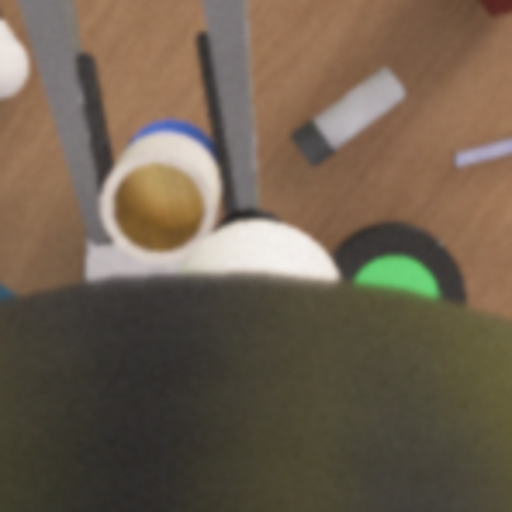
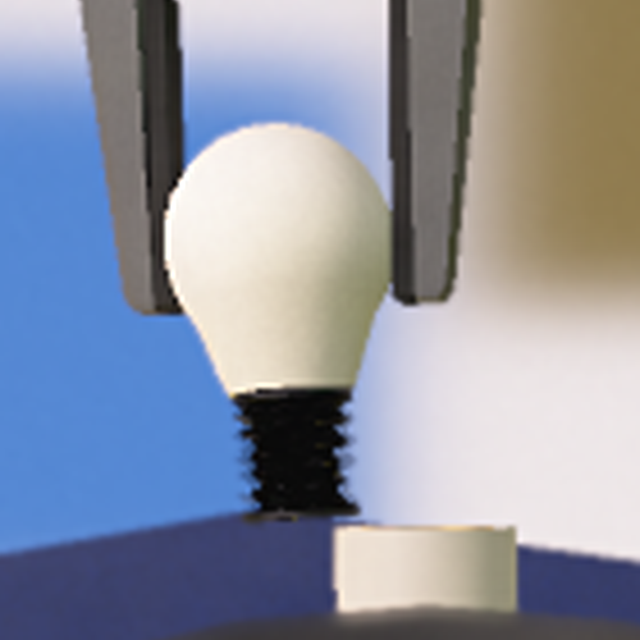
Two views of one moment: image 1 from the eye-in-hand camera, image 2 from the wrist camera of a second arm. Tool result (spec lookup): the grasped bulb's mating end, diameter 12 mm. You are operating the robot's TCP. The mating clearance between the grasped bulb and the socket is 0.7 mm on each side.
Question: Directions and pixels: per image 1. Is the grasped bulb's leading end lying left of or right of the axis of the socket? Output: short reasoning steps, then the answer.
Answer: Leading end at (249, 245), socket at (158, 208)
Gap along the axis ≈ 0.7 mm
Pushed straight in, it lands at (249, 244)
Its miss has a component of 96.5 px right
Scale that way ≈ 6.96 px/mm
Offset = 96.5 / 6.96 = 13.9 mm
Answer: Right
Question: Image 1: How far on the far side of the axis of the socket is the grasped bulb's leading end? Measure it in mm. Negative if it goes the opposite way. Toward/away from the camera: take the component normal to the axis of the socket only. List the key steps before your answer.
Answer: Image 1: leading end at (249, 245), socket at (158, 208)
Image 2: leading end at (301, 519), socket at (426, 526)
Let g be the gap along the axis, d the offset away from image 1's camera, and s the offset to the right in image 1
s ≈ 13.9 mm
In image 1 it looks 0.6 mm out along the axis: 0.29 g + 0.95 d - 0.14 s = 0.6
In image 2 it looks 0.8 mm out along the axis: 1.0 g + 0.02 d + 0.01 s = 0.8
Solving: g = 0.6 mm, d = 2.5 mm
Answer: 2.5
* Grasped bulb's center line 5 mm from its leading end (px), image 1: (251, 256)
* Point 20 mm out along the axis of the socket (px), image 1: (143, 252)
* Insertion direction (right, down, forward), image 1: [0.00, -0.37, 0.93]
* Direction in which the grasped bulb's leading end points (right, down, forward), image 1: [-0.06, -0.37, 0.93]
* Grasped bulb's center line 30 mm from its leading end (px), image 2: (276, 196)
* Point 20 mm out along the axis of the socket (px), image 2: (423, 300)
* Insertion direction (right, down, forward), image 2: [0.01, 0.99, 0.13]
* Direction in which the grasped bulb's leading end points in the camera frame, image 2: [0.07, 0.99, 0.12]
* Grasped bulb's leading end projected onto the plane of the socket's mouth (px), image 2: (301, 526)
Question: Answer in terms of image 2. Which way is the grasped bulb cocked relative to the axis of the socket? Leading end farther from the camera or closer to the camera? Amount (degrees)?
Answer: Closer, 1°
